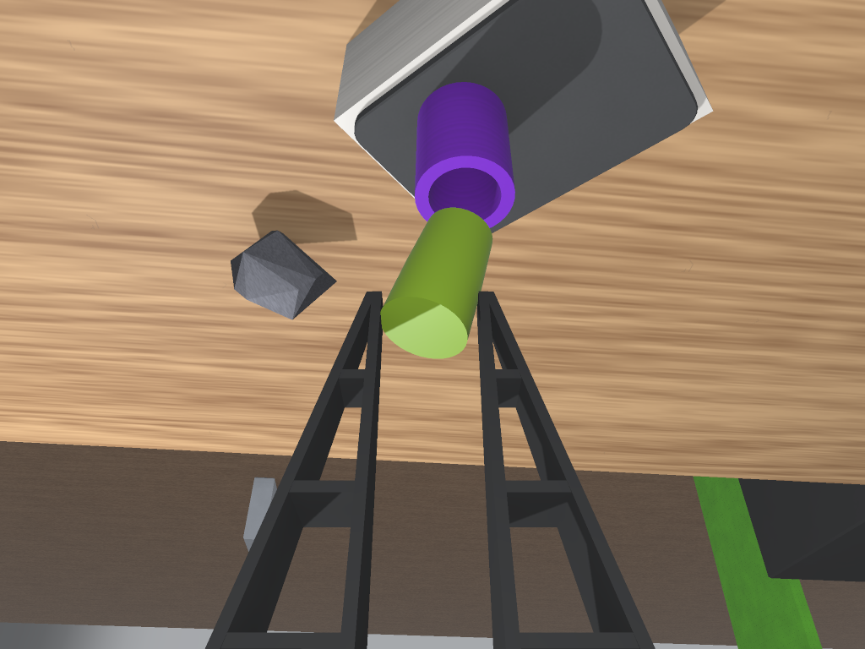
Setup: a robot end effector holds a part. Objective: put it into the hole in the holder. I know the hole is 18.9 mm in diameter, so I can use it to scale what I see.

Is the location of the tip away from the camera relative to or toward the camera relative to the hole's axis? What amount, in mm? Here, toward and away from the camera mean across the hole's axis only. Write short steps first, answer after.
Tip at (459, 235), hole at (464, 197)
Gap along the axis ≈ 19.2 mm
Pushed straight in, it lands at (457, 182)
Its miss has a component of 15.3 px toward the camera
Scale that way ≈ 3.06 px/mm
Offset = 15.3 / 3.06 = 5.0 mm
Answer: toward, 5.0 mm

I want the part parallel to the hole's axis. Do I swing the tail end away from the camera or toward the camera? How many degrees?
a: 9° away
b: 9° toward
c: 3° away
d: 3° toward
c

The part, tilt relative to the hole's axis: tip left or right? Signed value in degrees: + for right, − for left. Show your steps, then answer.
Tip at (459, 235)
30 mm back along its center line: (423, 329)
If it were straight, that would be at (462, 336)
The difference has a component of 38.6 px left
At about 4.83 px/mm, that's 38.6 / 4.83 = 8.0 mm
Its tail end leans asin(8.0 / 30) = 15° that way, so its tip points right
Answer: +15

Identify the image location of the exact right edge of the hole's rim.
(501, 195)

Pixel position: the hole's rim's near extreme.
(463, 167)

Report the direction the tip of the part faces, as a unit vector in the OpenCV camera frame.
[0.28, -0.74, 0.61]

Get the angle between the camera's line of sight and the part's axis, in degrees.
43°

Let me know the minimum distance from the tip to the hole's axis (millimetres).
5.3 mm
